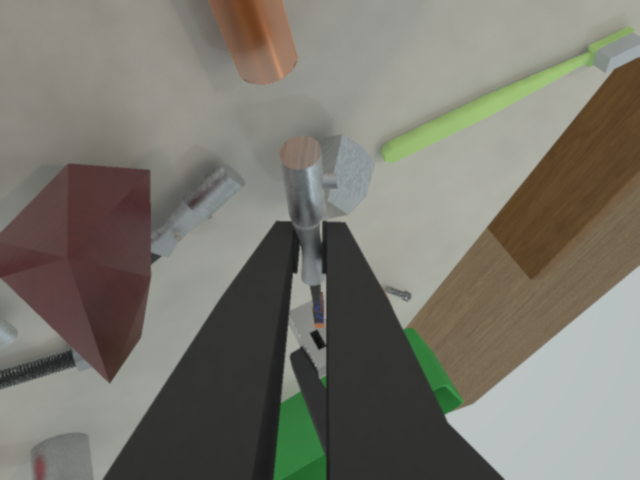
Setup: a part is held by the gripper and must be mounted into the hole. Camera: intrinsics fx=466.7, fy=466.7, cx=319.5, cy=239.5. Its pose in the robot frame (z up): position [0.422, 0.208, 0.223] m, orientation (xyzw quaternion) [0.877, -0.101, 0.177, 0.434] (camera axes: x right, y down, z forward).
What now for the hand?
Swing the part's tail end 4° to the right and 8° nearer to the camera, pivoting on its tip. Turn it 29° anticlockwise, as seen from its tail end. Move the part 0.5 mm to the left. Then guide it straight in.
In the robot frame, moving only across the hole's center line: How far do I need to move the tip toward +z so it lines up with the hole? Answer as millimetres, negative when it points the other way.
-0.3
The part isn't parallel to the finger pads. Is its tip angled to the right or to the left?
Right
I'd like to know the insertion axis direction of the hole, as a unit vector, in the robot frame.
[0.00, -1.00, -0.09]
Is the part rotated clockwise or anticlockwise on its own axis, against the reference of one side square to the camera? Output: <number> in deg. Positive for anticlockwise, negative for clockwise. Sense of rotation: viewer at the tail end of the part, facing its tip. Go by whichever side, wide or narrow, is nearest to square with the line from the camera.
-7
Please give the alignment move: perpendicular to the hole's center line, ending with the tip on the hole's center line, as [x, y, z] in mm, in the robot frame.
[-0.4, 0.0, -0.3]
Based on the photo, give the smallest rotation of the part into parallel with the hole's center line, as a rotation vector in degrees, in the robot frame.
[9, 0, -1]
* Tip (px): (319, 319)
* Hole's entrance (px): (318, 339)
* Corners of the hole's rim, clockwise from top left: (309, 333), (317, 329), (326, 346), (318, 350)
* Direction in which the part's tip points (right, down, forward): [0.06, 0.64, 0.76]
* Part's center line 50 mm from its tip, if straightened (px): (322, 256)
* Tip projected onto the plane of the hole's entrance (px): (319, 339)
